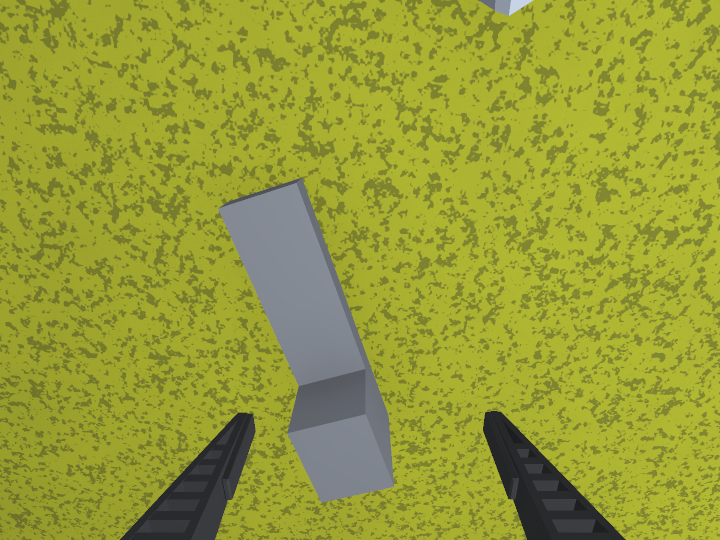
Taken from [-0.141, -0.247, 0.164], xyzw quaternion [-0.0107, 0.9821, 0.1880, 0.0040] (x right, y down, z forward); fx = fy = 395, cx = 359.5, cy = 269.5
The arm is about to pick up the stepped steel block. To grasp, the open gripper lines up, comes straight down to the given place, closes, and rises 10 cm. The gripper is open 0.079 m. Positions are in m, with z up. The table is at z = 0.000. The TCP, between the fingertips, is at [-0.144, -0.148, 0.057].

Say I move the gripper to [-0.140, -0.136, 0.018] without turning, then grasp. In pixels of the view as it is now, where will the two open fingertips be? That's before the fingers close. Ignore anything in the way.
[270, 380] and [446, 378]

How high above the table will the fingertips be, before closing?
0.018 m

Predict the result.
It slips out as the fingers close.
